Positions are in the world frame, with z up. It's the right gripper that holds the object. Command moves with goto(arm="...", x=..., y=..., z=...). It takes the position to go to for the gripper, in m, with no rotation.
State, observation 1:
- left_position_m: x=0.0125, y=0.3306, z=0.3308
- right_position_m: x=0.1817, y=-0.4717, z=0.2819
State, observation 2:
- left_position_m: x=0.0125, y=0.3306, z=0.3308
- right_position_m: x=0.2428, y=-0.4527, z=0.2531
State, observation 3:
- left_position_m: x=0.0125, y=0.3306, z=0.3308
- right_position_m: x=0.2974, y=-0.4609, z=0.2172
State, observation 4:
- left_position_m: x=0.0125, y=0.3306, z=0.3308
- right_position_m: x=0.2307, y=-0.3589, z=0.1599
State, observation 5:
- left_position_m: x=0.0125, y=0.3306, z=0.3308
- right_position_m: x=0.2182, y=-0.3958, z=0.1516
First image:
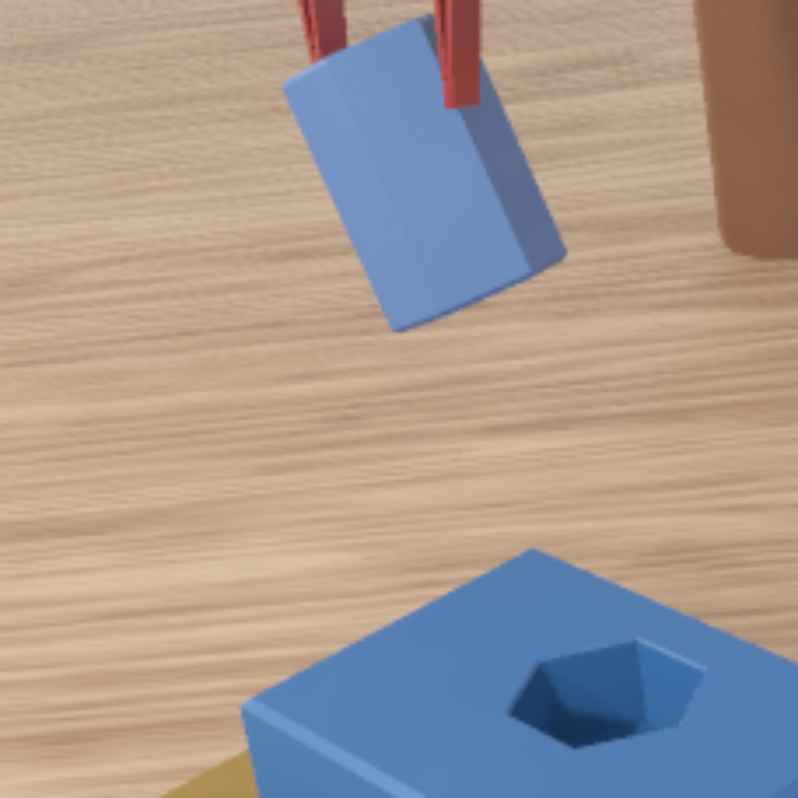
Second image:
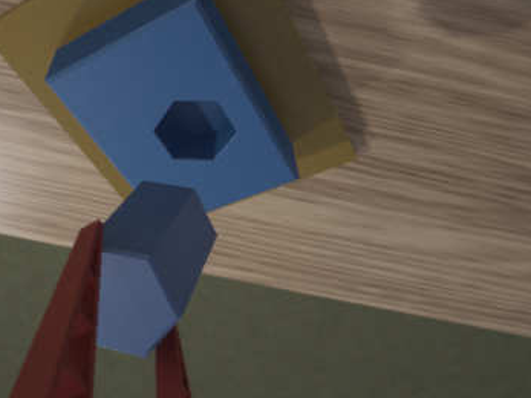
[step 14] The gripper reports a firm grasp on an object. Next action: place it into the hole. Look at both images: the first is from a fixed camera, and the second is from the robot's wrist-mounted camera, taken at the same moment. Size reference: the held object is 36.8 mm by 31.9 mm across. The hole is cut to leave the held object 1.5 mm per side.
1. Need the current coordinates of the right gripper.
x=0.2182, y=-0.3958, z=0.1516
